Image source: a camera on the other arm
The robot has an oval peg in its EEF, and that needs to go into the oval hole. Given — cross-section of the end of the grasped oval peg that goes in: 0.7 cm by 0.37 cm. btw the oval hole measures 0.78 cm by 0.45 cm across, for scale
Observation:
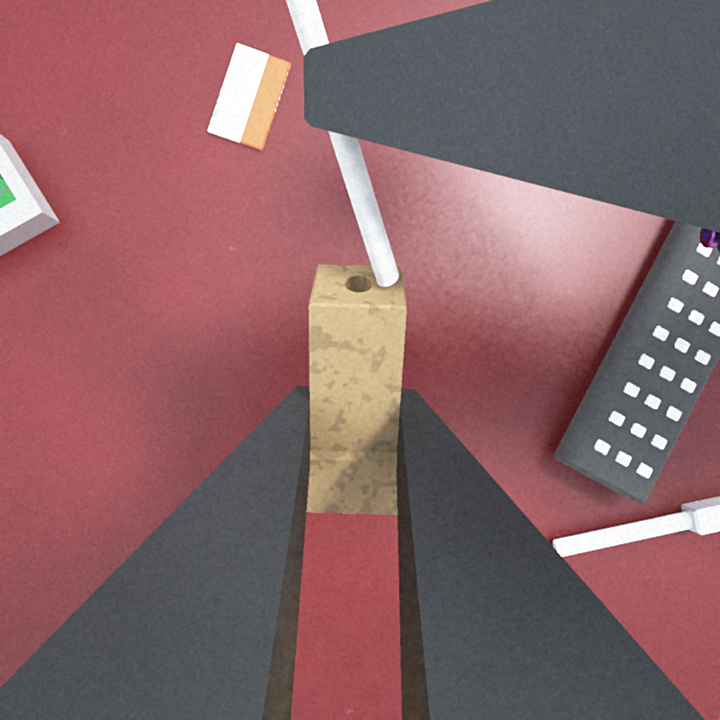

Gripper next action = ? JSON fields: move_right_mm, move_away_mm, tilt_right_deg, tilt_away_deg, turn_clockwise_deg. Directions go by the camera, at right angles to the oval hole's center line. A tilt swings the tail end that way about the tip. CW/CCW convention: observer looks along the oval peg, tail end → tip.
{"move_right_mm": -4.8, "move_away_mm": 0.0, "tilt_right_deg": 19, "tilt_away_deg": 2, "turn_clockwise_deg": -1}
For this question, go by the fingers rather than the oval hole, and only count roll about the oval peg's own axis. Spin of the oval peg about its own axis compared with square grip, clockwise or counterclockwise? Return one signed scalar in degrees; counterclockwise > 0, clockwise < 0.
-2
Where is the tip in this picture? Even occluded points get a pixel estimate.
(387, 277)
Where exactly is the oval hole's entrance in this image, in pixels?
(358, 283)
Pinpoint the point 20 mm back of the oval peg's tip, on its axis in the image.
(350, 160)
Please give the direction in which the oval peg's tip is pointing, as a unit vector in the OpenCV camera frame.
[0.30, 0.83, 0.46]
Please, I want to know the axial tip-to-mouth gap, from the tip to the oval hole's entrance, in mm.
1.2
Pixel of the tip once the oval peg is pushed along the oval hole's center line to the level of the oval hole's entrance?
(387, 284)
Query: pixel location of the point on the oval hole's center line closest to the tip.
(358, 276)
